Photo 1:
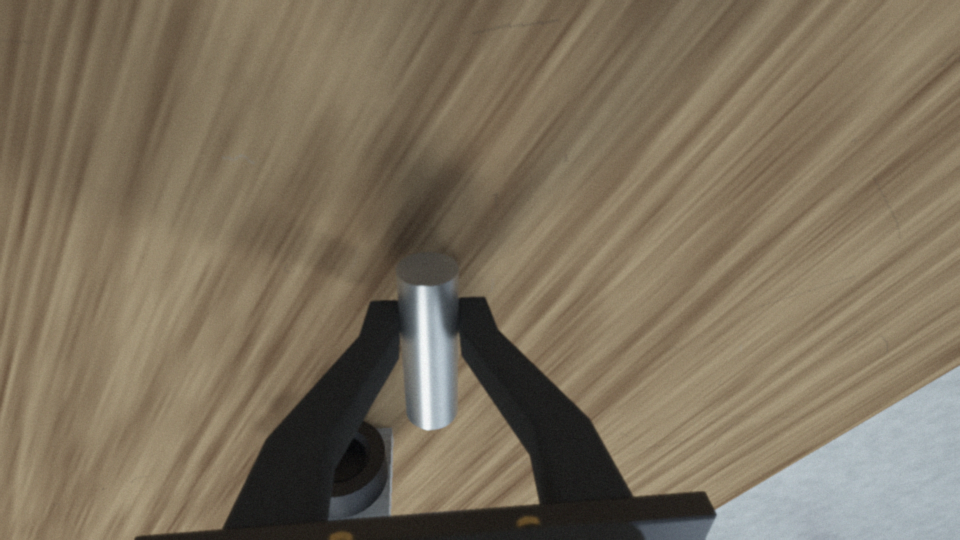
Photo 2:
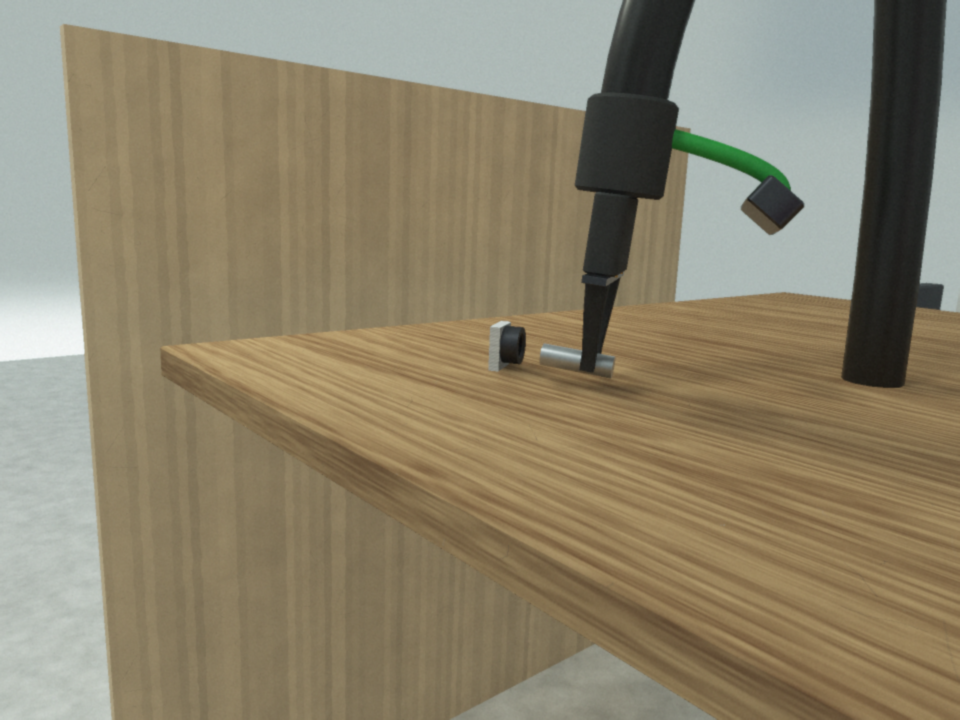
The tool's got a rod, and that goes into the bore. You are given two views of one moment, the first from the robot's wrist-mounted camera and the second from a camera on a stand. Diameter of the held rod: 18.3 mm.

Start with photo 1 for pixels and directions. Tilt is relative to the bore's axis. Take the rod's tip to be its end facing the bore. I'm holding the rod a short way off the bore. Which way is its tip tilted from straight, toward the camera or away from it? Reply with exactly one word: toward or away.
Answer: toward

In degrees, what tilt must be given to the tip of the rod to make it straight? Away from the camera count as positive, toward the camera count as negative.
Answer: +5°

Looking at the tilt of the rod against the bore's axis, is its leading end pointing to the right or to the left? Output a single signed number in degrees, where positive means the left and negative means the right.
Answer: 1

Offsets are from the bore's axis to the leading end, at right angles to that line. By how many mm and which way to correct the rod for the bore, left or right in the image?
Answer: 35 mm left

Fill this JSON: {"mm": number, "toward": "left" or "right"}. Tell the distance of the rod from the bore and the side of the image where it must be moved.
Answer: {"mm": 35, "toward": "left"}
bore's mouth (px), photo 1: (340, 455)
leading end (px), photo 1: (432, 408)
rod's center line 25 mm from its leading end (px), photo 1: (430, 356)
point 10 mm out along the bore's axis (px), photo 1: (337, 440)
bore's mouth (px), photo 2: (521, 345)
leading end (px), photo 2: (542, 354)
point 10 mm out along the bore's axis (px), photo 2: (532, 346)
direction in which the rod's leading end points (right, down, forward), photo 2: [-0.94, -0.19, 0.27]
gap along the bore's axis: 0.027 m
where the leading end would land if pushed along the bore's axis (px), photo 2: (511, 351)
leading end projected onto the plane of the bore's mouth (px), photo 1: (433, 451)

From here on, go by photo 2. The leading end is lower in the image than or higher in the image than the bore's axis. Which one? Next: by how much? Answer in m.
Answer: lower, 0.006 m

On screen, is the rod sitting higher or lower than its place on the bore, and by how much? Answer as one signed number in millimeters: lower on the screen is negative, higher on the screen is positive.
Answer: -6 mm
